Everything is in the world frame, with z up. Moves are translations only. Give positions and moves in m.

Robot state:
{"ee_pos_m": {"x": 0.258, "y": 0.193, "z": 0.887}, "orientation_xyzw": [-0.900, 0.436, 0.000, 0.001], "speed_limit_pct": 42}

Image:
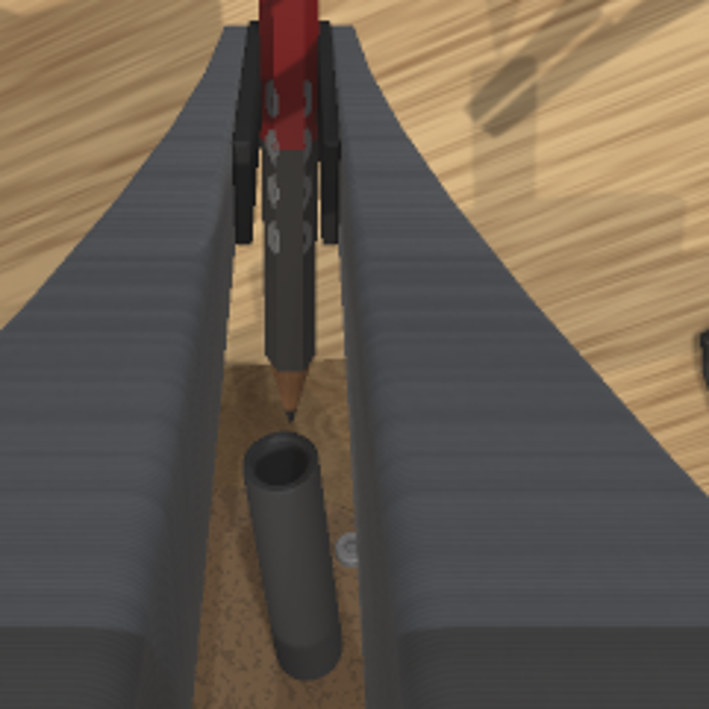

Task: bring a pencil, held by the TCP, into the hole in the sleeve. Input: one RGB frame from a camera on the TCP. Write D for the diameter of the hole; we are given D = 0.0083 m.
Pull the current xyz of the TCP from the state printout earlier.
{"x": 0.258, "y": 0.193, "z": 0.887}

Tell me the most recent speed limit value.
42%
